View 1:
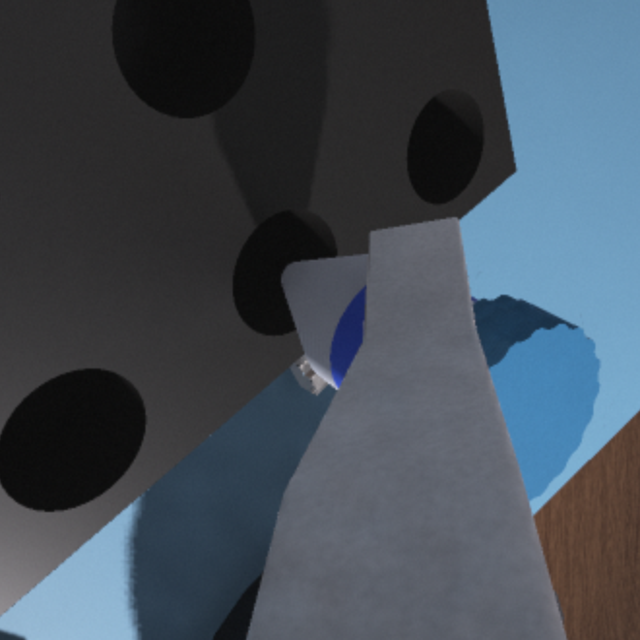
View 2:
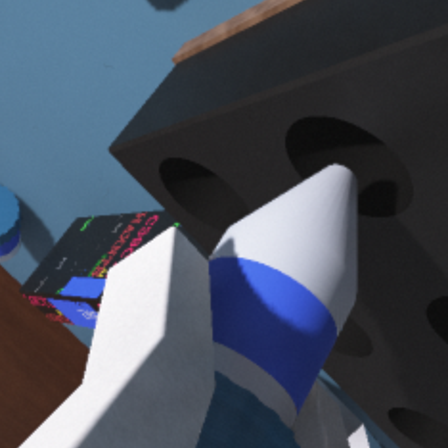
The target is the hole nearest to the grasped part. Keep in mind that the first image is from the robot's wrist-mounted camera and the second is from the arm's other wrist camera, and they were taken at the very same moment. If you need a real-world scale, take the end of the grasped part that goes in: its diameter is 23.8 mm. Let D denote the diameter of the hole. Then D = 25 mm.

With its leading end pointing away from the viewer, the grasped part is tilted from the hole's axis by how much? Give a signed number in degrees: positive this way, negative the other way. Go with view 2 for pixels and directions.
6
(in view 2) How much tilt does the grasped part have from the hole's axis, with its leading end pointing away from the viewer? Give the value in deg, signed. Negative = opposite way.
6
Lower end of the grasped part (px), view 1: (294, 276)
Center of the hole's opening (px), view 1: (287, 273)
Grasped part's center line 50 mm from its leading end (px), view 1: (481, 395)
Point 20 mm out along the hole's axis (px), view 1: (359, 305)
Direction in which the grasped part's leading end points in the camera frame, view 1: [-0.61, -0.35, 0.71]
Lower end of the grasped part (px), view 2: (340, 177)
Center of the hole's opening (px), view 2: (346, 169)
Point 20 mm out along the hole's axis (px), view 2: (289, 255)
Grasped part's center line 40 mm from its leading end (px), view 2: (235, 361)
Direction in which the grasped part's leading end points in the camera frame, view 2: [0.49, -0.76, 0.42]
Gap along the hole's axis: 2.0 mm
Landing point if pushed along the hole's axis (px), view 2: (346, 168)
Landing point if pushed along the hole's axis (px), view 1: (288, 273)
